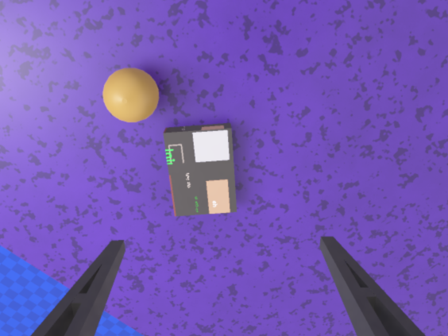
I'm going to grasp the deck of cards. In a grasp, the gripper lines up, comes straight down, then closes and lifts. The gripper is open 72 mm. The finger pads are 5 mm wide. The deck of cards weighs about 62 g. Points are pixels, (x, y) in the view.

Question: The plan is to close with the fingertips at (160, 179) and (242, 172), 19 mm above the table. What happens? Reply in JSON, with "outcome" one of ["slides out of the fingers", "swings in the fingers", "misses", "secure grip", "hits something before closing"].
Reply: {"outcome": "misses"}
